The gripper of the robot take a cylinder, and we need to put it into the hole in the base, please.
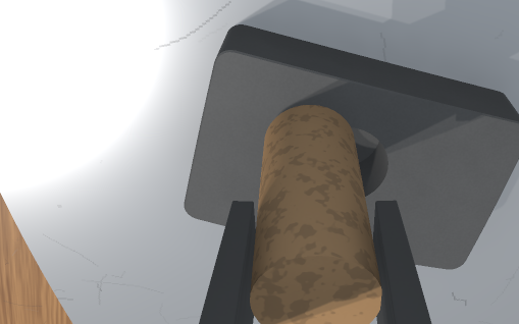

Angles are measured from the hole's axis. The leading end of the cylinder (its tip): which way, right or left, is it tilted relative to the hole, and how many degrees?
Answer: Left, 2°
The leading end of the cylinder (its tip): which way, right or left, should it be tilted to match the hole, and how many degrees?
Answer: Right, 2°
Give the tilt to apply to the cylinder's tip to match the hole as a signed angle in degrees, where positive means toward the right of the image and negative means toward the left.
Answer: +2°
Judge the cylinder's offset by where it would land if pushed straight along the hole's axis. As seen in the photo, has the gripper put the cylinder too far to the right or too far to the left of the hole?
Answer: It has put it too far to the left.
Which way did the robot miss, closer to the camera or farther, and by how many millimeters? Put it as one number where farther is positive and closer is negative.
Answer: -9.7 mm
